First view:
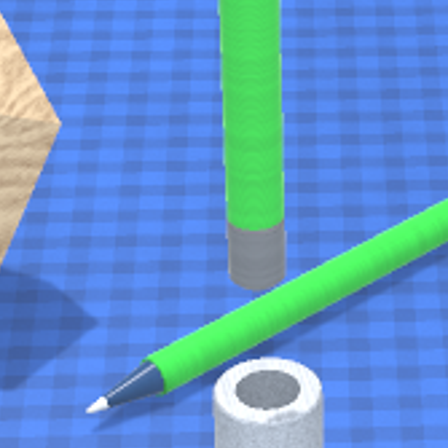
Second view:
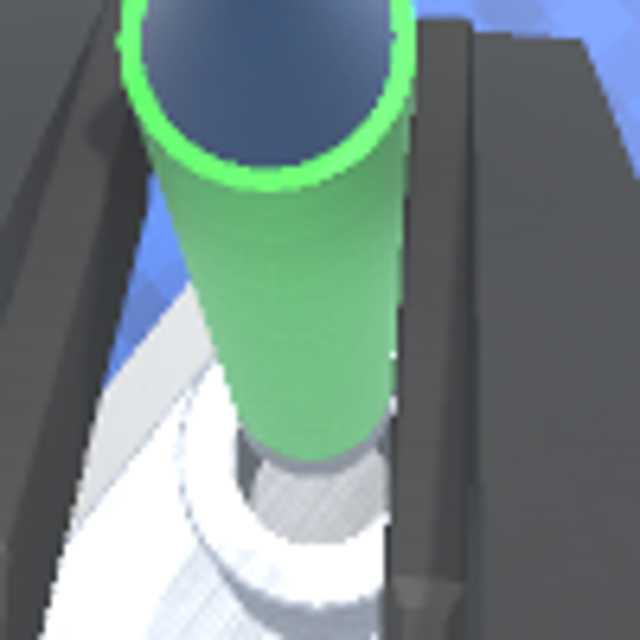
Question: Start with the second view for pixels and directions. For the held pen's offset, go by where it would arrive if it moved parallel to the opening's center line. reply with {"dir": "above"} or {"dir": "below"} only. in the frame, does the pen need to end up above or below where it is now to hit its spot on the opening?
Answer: {"dir": "below"}
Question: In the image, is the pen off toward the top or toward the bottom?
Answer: Top
